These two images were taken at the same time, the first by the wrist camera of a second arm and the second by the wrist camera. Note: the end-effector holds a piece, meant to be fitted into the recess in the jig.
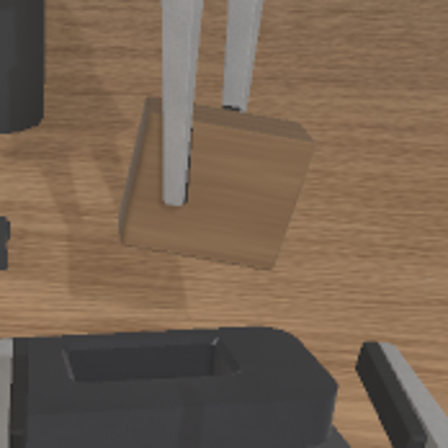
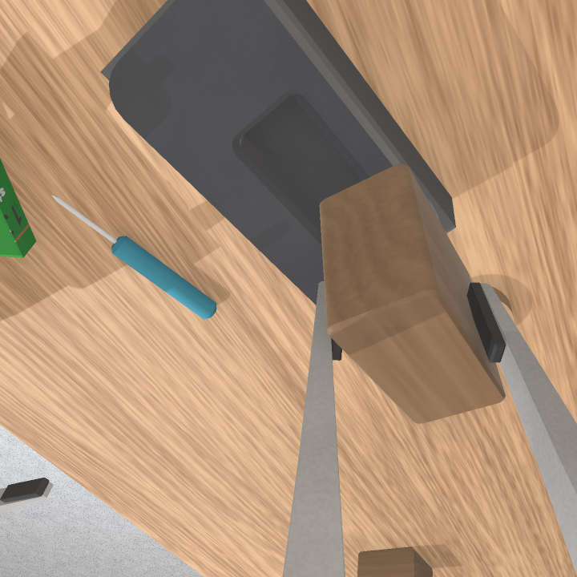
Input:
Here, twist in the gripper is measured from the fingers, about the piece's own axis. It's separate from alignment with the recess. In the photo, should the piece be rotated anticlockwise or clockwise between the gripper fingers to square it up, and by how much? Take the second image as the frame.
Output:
It should be rotated 32° clockwise between the fingers.
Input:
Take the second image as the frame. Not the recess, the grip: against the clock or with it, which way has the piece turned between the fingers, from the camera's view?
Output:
against
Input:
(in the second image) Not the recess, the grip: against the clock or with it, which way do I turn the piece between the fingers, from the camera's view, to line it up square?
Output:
with
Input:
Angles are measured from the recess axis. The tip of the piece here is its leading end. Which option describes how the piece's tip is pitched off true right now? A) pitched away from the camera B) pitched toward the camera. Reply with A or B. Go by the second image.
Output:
B
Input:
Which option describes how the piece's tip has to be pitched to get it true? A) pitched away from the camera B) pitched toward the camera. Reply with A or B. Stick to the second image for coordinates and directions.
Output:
A
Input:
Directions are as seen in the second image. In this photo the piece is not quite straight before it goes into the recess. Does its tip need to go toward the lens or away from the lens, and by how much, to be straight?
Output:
Away from the lens, 11°
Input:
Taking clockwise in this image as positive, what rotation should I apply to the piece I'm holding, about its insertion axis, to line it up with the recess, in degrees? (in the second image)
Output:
-8°
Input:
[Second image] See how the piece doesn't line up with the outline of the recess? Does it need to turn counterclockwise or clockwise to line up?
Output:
counterclockwise
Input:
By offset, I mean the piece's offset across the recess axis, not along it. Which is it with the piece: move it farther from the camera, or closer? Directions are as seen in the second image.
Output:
Move it closer to the camera, 7.0 mm.
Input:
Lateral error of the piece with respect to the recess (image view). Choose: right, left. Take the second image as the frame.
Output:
Right
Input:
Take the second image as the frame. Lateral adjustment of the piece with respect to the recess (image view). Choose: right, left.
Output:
Left
